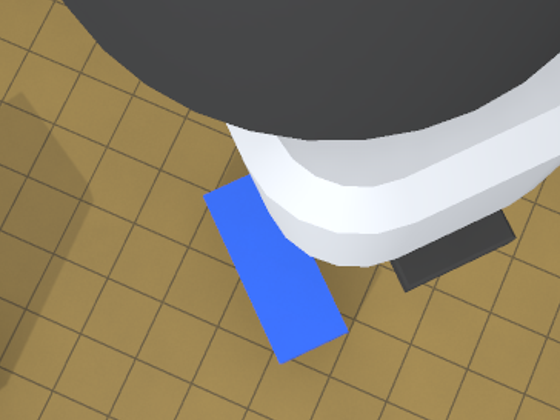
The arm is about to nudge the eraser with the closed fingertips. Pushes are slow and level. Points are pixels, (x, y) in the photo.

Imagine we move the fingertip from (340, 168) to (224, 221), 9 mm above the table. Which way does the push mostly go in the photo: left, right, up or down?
left

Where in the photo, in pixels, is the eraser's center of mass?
(276, 265)

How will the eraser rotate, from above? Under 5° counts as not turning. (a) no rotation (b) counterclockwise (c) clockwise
b
